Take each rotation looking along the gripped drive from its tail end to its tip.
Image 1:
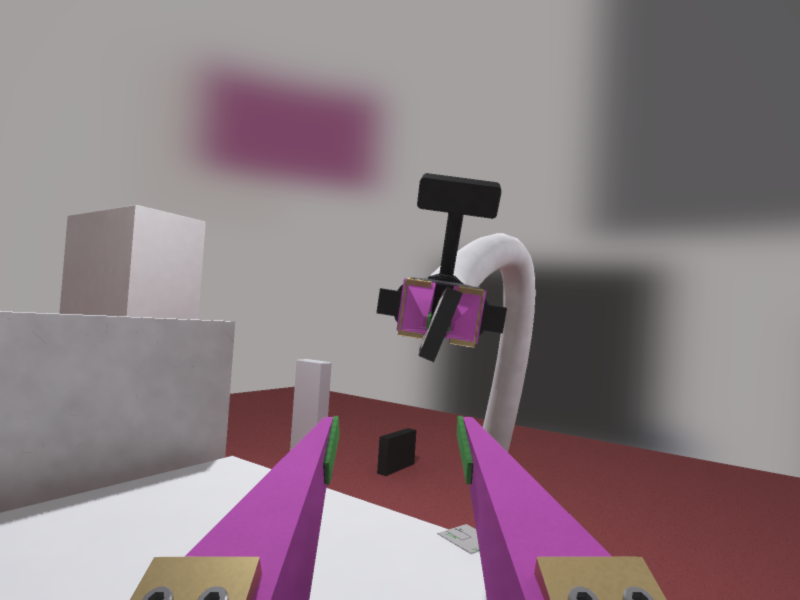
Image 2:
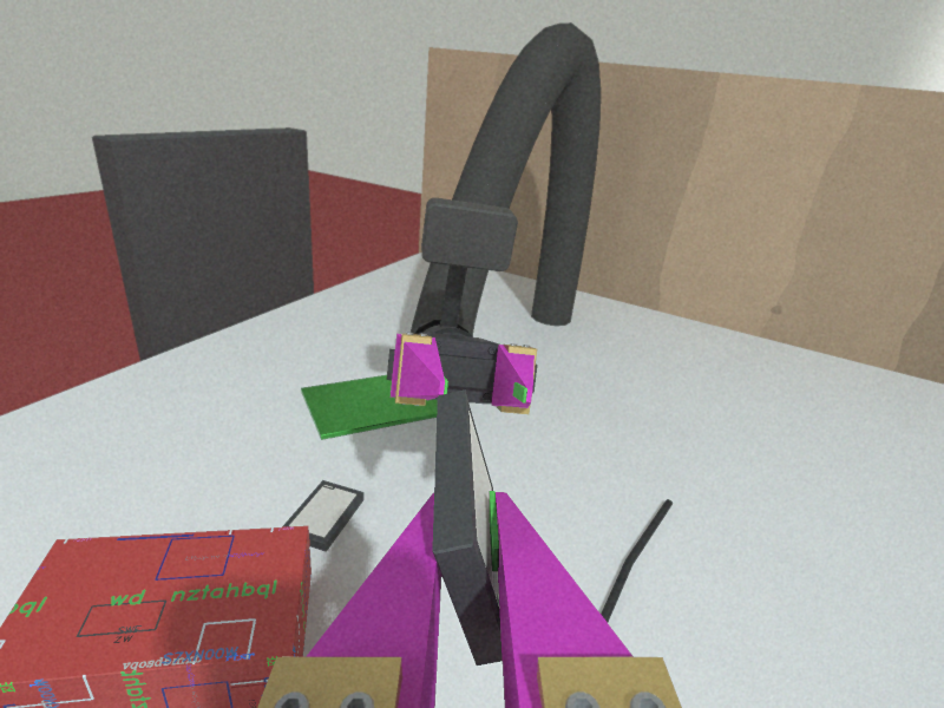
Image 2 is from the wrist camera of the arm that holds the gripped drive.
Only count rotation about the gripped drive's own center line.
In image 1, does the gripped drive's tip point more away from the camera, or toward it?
Toward

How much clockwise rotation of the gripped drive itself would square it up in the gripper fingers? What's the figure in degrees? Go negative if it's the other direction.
+14
